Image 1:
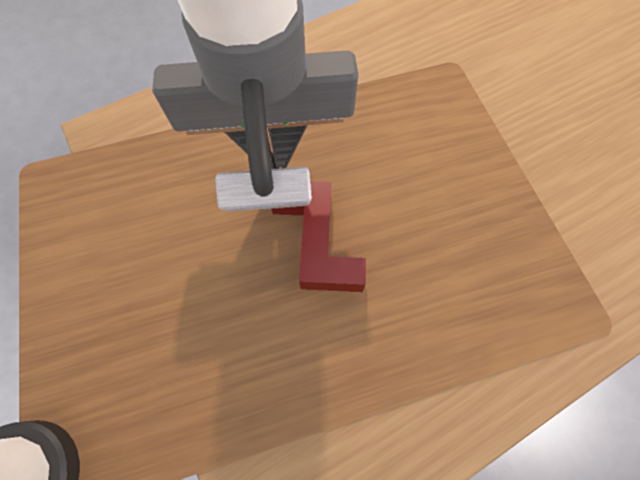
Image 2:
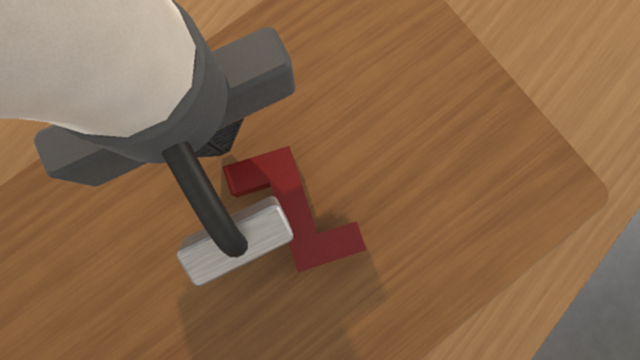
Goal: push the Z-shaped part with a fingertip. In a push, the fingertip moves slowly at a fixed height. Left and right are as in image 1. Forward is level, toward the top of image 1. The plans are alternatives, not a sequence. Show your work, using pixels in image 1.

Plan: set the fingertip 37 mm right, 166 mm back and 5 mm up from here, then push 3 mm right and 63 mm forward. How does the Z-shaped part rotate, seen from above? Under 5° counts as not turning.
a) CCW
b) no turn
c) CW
Center of mass: (316, 234)
Path: (310, 334) to (314, 266)
The line of the push goes through the center of mass.
That leaves almost no lever to turn it.
Answer: b

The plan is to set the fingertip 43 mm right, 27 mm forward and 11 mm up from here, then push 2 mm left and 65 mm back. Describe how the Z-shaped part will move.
Center of mass: (316, 234)
Path: (317, 147) to (315, 201)
Looking along the push, its line passes 1 mm right of the center of mass.
That leaves almost no lever to turn it.
Answer: It slides along with almost no turn.

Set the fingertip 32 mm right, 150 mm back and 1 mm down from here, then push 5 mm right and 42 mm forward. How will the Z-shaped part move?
Center of mass: (316, 234)
Path: (305, 317) to (311, 272)
Looking along the push, its line passes 1 mm left of the center of mass.
That leaves almost no lever to turn it.
Answer: It slides along with almost no turn.
